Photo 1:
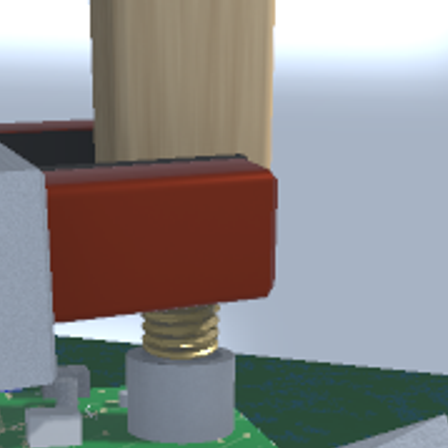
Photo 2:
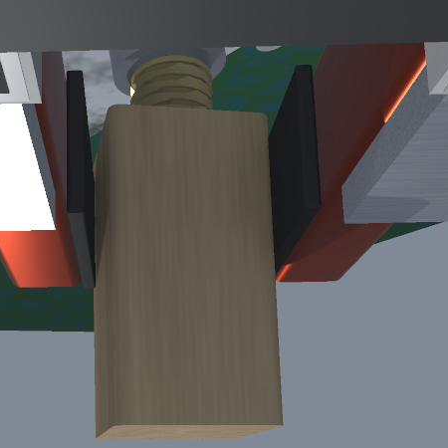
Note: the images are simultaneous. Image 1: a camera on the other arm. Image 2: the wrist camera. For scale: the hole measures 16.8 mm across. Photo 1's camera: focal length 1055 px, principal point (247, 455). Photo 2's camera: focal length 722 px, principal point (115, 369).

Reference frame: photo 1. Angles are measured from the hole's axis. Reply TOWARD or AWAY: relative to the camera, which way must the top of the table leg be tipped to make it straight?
AWAY
